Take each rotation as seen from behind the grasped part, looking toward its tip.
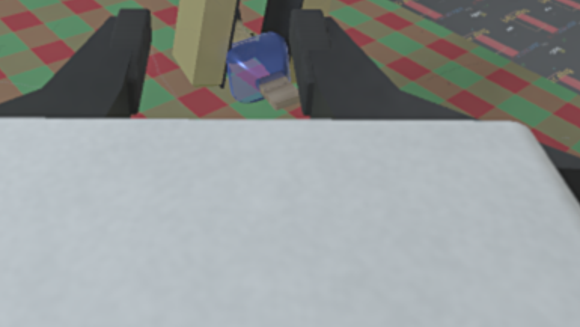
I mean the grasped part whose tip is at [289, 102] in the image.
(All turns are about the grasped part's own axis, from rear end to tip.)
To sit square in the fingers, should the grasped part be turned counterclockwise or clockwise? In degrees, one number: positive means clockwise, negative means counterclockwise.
-18
